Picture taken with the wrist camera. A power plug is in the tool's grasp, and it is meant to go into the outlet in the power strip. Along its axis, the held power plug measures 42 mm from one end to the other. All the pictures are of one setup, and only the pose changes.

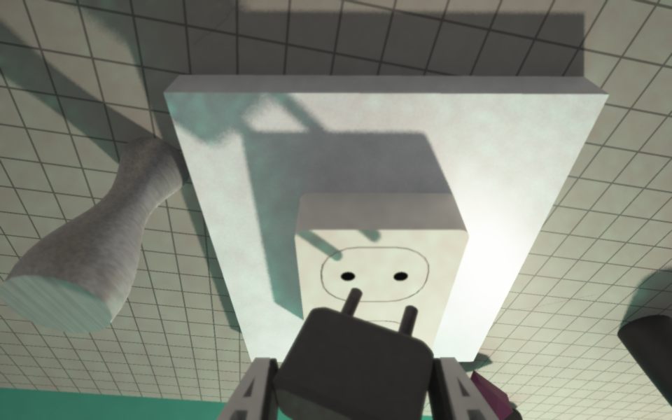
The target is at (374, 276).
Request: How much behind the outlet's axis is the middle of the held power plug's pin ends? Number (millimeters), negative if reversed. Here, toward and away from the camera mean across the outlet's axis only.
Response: -1
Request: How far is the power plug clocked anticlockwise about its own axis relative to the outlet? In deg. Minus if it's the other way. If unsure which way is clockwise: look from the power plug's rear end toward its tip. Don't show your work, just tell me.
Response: 0

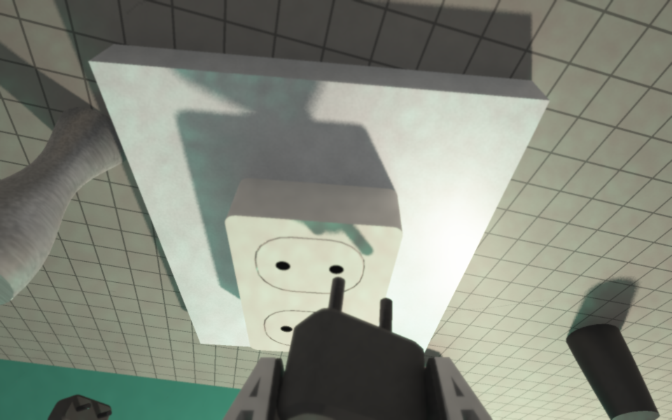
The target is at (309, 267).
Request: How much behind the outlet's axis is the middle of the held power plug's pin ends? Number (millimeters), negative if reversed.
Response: -2
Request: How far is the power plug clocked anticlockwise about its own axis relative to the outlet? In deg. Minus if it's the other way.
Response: -28

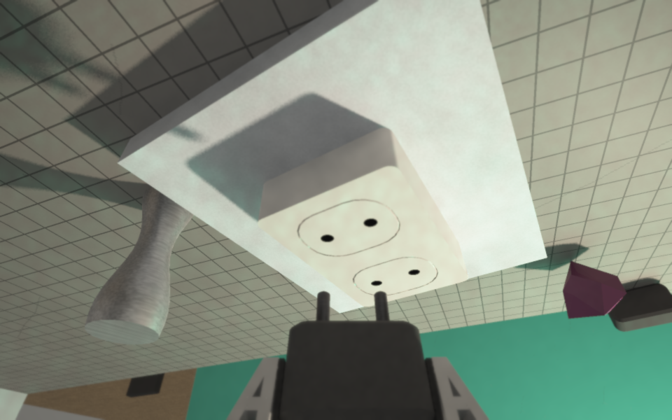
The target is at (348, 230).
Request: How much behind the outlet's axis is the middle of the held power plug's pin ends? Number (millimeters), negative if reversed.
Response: 0
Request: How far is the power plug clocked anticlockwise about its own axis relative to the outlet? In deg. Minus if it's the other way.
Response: -31

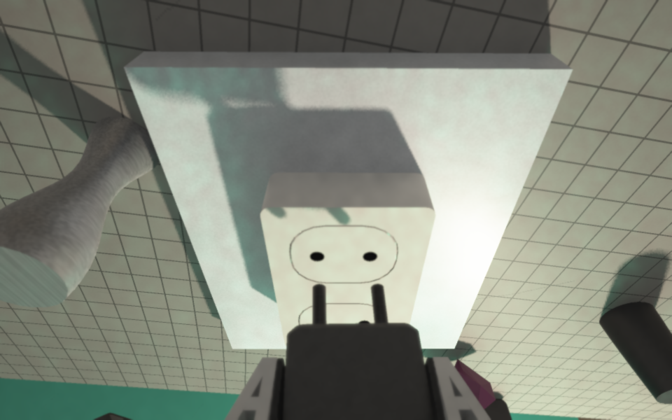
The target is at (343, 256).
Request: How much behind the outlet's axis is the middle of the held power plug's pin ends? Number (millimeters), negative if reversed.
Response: -2
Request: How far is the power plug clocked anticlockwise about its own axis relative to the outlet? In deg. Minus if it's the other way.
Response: -5

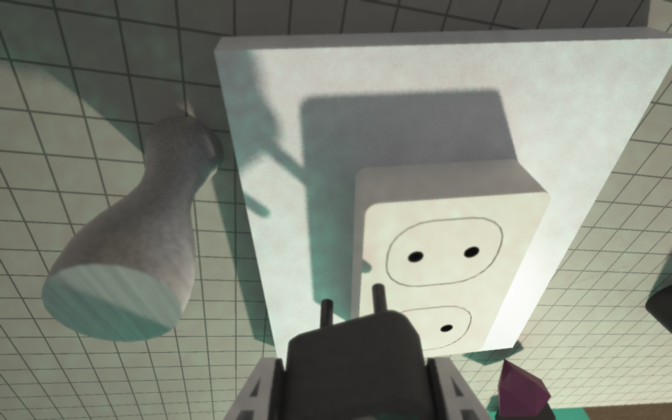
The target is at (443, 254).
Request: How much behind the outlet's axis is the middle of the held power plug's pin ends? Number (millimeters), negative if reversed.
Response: 3
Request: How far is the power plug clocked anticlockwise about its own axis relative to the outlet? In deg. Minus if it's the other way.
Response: 27

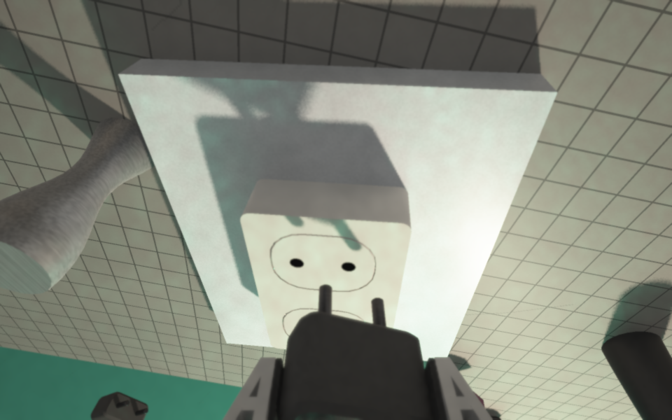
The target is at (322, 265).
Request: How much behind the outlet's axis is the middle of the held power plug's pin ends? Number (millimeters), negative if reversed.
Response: -1
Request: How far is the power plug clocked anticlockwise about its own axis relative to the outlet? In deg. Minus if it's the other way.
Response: -22
